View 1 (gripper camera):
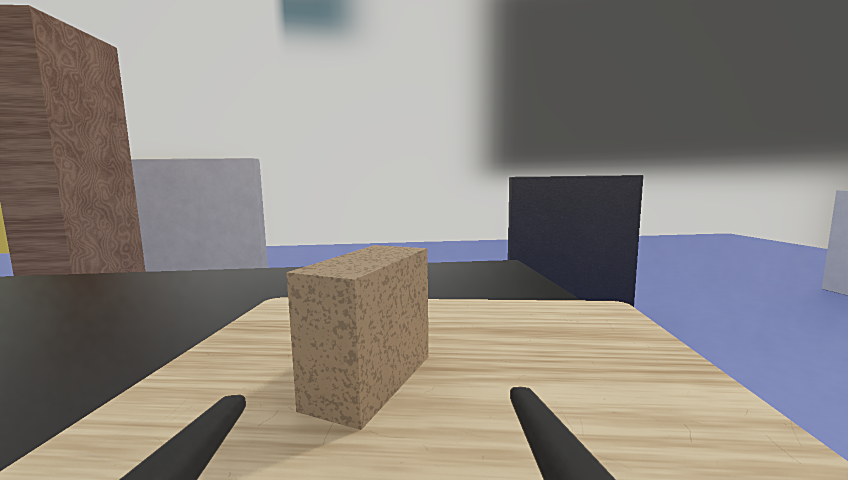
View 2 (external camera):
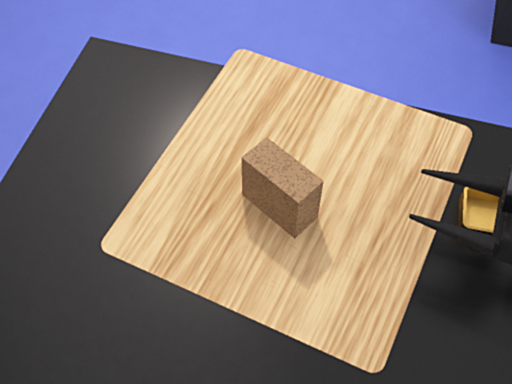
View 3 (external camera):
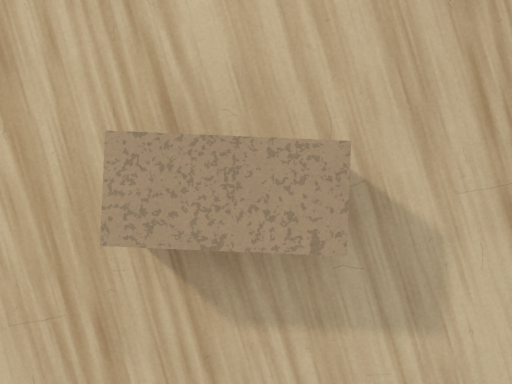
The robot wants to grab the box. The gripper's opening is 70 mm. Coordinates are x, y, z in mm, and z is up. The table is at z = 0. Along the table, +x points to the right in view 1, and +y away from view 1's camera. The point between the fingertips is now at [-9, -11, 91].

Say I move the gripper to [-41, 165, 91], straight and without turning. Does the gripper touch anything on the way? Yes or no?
Yes
